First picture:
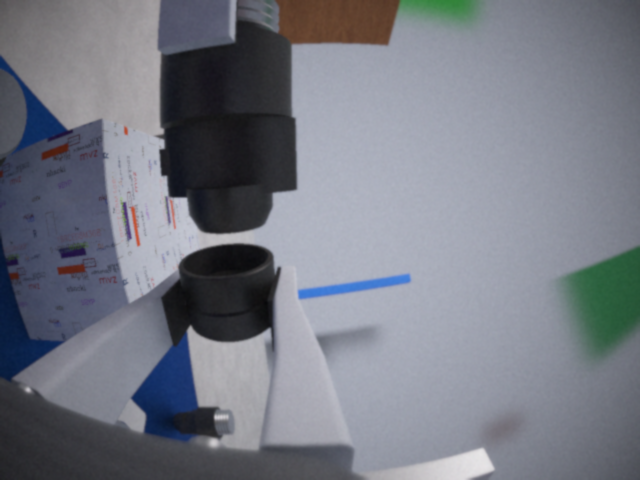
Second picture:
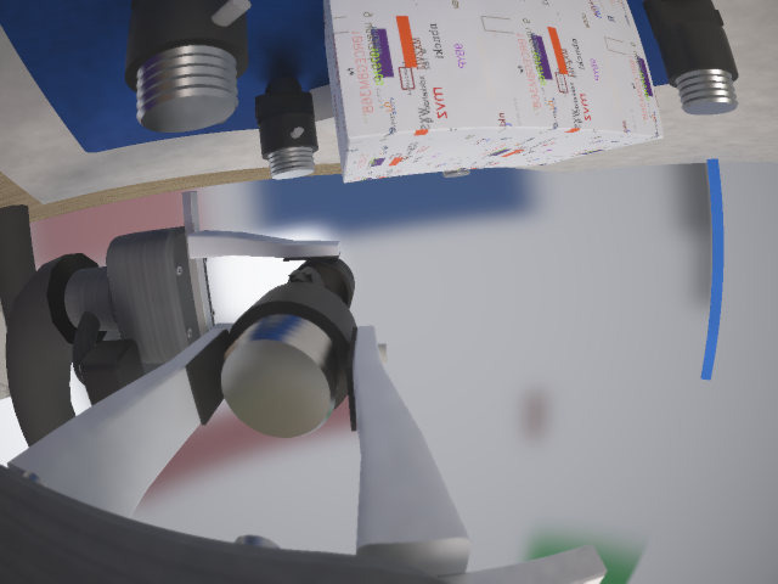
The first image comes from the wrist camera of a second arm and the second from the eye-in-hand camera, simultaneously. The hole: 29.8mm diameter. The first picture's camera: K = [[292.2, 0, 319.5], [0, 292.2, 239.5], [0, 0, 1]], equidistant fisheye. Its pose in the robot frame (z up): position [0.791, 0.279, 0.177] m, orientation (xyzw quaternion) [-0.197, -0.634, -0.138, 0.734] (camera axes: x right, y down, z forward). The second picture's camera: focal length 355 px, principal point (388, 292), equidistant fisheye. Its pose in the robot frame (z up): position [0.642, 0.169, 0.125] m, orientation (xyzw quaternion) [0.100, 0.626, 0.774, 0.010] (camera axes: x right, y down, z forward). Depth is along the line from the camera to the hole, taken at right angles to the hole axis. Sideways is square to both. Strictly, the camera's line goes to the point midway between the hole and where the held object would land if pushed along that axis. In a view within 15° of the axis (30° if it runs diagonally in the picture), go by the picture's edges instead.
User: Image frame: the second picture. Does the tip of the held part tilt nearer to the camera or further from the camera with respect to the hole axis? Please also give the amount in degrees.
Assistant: 0°
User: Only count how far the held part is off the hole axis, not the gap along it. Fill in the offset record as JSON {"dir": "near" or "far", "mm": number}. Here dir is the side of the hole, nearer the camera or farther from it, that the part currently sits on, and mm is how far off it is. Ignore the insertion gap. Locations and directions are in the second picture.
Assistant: {"dir": "far", "mm": 2.4}
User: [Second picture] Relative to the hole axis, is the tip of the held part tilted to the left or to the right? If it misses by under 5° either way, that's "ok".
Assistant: ok
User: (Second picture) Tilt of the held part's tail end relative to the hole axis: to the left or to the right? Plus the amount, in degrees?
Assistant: 0°
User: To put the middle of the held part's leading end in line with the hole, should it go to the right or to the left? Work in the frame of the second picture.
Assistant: left
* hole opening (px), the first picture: (225, 258)
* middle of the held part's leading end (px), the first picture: (232, 224)
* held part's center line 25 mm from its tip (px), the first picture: (227, 147)
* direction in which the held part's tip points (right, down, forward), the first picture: [0.01, 0.95, 0.30]
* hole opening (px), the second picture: (318, 295)
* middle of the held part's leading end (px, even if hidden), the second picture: (316, 309)
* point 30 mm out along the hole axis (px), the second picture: (306, 315)
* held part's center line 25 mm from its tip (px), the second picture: (306, 329)
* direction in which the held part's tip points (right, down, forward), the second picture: [-0.03, -0.25, 0.97]
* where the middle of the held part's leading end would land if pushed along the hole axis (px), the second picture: (320, 302)
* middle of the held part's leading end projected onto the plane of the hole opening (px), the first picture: (235, 257)
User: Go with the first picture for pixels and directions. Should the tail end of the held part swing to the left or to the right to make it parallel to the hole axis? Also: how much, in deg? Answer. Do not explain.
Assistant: 0°
